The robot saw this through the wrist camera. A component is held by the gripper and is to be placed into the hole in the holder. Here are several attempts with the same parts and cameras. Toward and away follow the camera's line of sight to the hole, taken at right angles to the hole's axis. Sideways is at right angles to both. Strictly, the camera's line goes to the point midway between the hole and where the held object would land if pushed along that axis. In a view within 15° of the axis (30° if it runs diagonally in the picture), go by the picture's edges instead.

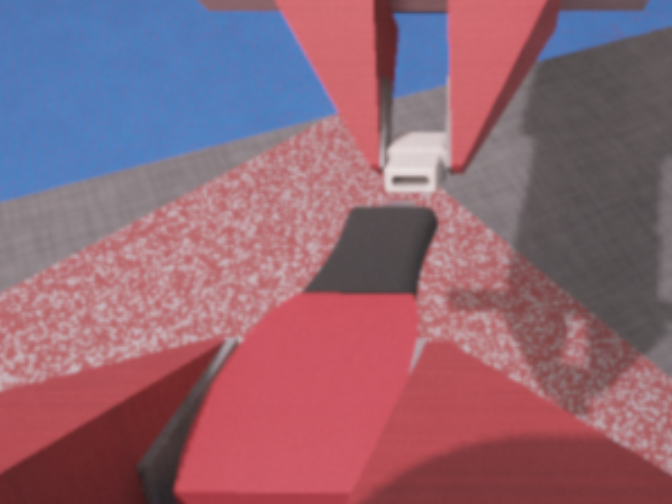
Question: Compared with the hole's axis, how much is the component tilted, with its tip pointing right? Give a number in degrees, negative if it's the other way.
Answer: 0
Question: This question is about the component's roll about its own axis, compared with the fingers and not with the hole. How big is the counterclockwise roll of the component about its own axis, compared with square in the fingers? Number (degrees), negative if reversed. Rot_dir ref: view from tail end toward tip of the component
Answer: 0
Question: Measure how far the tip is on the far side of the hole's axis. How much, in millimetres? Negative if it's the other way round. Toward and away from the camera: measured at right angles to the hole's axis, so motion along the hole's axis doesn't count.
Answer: 0.0

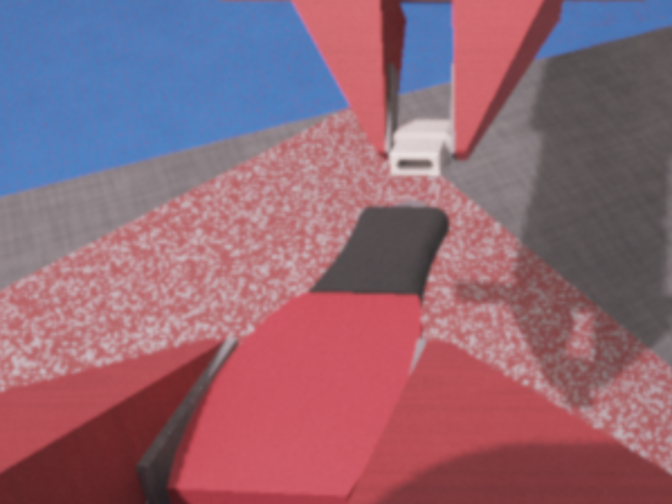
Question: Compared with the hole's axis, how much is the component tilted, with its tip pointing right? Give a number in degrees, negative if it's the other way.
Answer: 1
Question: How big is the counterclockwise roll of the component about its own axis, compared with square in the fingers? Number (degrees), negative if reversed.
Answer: 0
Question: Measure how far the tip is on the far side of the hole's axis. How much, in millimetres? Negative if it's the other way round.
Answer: 0.7

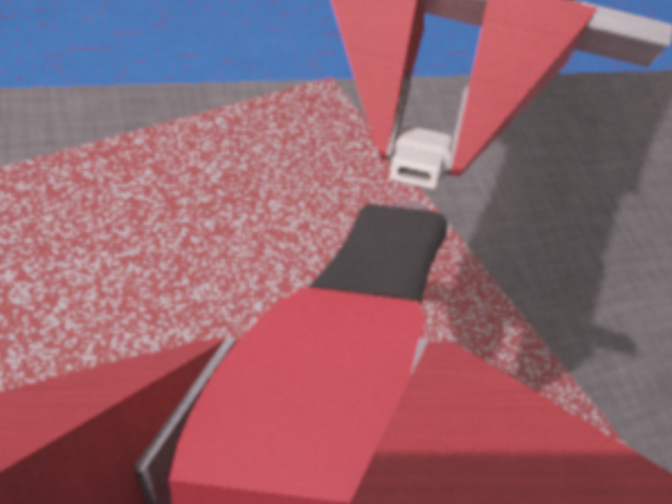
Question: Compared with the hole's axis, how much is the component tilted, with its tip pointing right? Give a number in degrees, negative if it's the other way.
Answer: 2
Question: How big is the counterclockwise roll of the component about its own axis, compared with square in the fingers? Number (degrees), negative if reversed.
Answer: -7
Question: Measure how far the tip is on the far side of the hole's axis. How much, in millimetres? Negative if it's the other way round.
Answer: -3.3

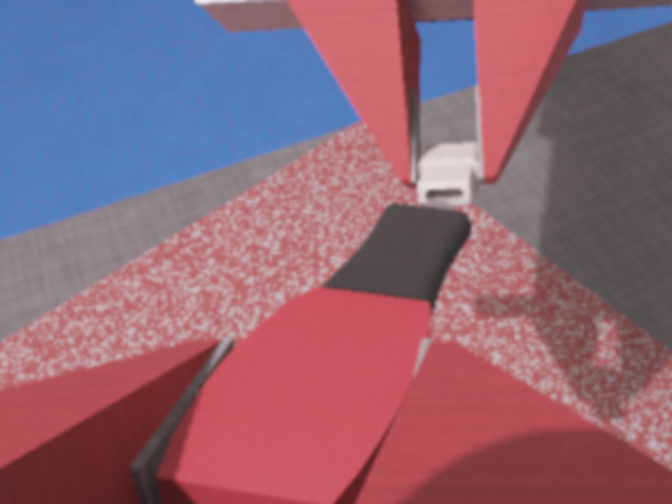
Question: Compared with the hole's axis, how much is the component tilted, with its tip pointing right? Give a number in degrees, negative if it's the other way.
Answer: 7
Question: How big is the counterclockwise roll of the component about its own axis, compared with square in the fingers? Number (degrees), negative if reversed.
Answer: -4
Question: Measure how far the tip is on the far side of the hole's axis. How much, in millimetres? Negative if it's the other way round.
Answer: -1.6

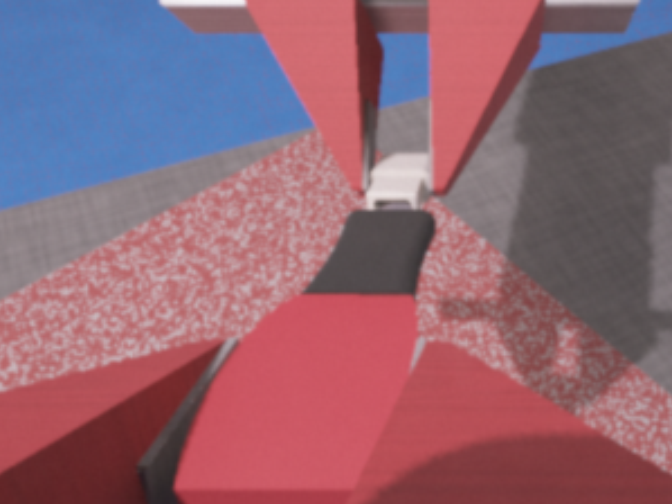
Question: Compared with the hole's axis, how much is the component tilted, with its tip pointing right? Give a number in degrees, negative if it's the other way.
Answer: 0
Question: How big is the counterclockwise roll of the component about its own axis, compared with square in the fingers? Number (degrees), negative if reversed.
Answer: 0
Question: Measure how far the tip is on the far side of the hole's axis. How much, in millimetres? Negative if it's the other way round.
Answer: -5.7
